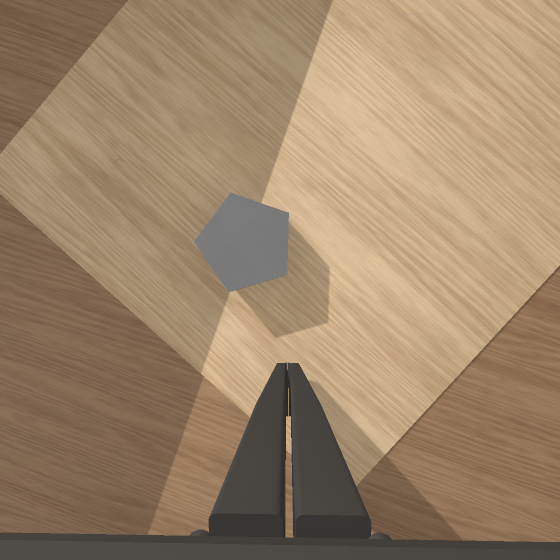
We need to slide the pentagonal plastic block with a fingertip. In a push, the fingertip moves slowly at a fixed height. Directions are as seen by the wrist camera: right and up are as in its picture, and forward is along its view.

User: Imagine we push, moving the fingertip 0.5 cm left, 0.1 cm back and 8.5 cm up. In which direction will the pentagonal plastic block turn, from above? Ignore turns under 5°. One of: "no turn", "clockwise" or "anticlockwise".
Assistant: anticlockwise

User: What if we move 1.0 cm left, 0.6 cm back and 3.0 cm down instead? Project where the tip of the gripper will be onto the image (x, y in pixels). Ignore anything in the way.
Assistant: [270, 431]

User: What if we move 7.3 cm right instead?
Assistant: [411, 375]

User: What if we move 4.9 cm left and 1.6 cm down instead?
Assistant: [205, 402]

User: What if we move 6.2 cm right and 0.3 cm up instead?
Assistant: [392, 370]
